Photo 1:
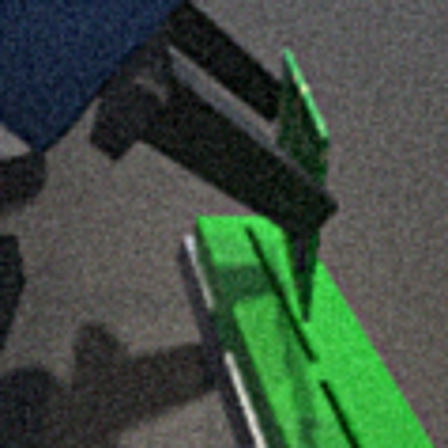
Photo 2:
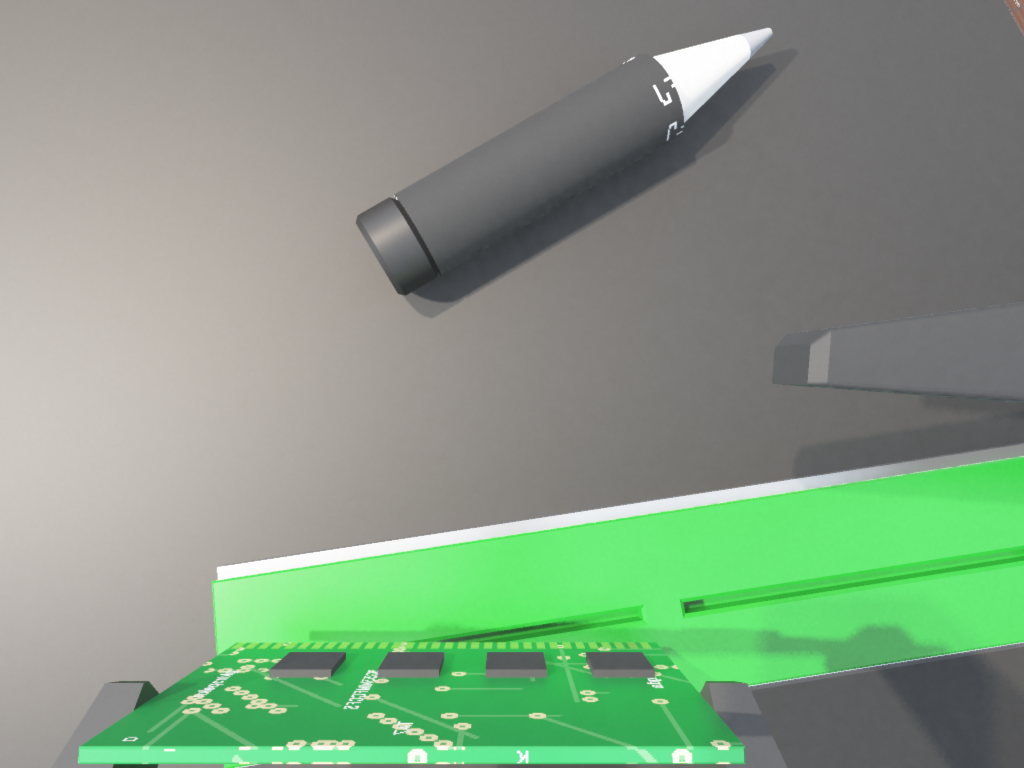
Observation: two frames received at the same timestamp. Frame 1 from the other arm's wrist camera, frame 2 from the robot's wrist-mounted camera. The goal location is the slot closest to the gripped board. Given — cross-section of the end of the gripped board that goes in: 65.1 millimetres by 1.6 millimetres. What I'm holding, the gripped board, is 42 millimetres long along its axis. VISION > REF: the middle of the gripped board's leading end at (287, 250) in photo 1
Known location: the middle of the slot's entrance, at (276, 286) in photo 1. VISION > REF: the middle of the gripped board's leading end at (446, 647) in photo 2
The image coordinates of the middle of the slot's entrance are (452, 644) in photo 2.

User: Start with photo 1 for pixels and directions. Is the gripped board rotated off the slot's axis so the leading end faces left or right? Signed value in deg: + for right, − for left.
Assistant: 4

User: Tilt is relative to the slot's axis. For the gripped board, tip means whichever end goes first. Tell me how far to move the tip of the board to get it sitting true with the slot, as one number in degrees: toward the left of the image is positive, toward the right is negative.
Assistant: 4°

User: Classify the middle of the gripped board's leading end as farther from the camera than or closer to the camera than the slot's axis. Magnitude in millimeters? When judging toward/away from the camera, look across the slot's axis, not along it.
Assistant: 0 mm

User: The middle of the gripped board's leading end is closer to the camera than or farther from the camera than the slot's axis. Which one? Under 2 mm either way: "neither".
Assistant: neither

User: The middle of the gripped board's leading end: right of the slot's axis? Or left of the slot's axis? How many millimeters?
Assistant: right, 1 mm

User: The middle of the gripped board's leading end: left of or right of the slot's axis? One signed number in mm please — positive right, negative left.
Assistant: 1

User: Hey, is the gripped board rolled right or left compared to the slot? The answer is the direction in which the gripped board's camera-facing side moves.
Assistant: left

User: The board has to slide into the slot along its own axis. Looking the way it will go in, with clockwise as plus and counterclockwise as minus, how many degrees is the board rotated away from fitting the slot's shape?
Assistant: +9°

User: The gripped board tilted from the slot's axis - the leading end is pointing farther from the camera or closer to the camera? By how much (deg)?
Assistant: farther, 1°
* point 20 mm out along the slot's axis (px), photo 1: (289, 214)
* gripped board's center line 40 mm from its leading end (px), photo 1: (302, 96)
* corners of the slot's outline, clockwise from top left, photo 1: (245, 228), (251, 228), (317, 359), (308, 359)
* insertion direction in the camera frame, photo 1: [-0.16, 0.90, 0.41]
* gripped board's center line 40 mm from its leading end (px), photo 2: (414, 747)
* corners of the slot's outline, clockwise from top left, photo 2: (264, 668), (636, 610), (639, 621), (265, 680)
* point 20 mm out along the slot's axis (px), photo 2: (441, 668)
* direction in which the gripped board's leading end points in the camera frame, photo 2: [0.00, 0.12, 0.99]
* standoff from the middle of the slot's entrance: 10 mm
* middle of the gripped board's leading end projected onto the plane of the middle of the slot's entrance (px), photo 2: (451, 637)
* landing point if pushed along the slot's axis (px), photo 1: (281, 286)

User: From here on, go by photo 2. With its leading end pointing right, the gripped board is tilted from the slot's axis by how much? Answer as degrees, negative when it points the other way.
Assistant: 0
